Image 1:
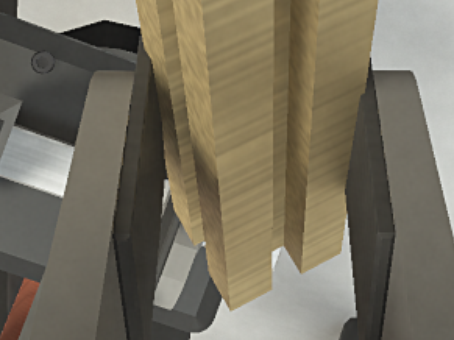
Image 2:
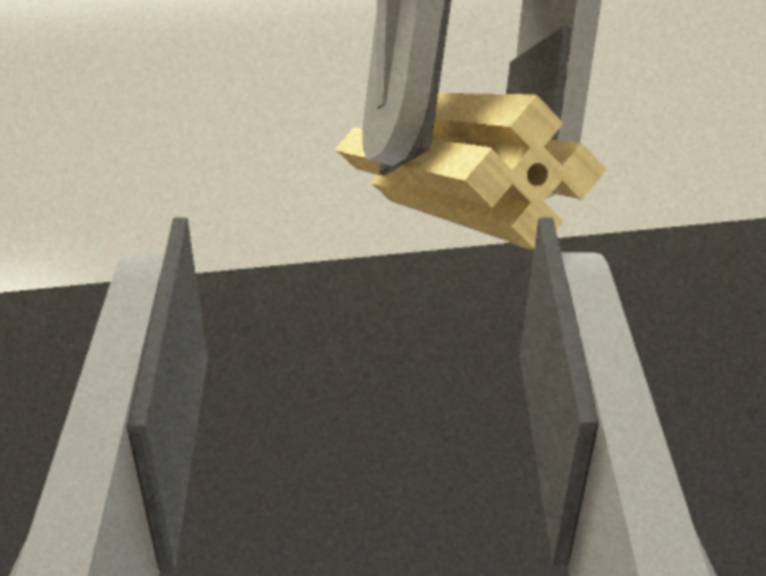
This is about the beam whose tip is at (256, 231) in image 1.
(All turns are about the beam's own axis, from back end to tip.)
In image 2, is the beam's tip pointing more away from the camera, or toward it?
Toward
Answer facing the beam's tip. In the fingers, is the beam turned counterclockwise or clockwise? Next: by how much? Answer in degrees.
Clockwise, 28.3 deg
